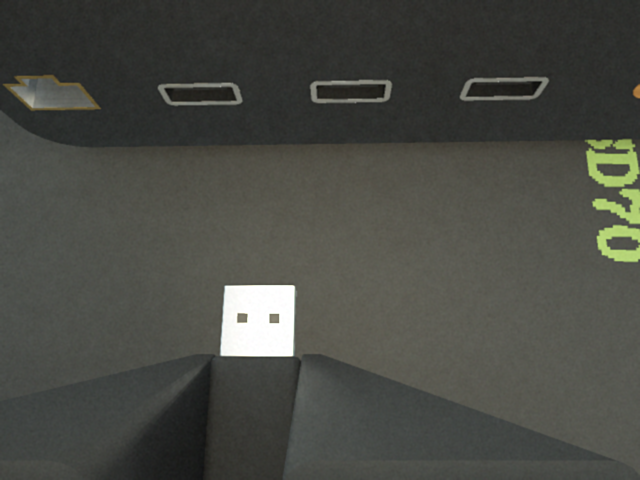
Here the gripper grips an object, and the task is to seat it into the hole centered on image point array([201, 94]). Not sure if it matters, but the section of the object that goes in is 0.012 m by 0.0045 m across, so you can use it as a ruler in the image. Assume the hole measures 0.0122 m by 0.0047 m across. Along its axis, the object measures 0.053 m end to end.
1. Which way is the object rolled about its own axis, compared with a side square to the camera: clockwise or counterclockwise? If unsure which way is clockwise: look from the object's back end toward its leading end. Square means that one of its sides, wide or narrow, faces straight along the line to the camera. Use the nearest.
Counterclockwise
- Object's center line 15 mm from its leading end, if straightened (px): (258, 377)
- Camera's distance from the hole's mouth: 9.7 cm
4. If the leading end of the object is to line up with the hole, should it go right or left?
Left
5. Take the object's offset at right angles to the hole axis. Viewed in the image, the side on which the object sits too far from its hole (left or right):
Right
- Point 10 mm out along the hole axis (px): (197, 144)
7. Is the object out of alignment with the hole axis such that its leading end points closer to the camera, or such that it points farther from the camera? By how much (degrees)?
1 degree farther
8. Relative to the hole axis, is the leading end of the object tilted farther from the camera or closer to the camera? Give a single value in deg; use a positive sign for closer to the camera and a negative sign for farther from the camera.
-1
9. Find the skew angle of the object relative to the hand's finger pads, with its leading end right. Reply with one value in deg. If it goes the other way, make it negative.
0
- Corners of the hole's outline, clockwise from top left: (163, 87), (232, 86), (237, 101), (171, 102)
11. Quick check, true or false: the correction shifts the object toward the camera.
True
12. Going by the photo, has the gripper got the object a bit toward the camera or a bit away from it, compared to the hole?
A bit away from the camera, 4.3 mm.
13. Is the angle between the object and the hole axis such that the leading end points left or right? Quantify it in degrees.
1 degree right
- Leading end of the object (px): (261, 287)
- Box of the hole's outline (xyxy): [163, 86, 237, 102]
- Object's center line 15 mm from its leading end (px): (257, 376)
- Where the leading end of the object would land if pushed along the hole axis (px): (267, 113)
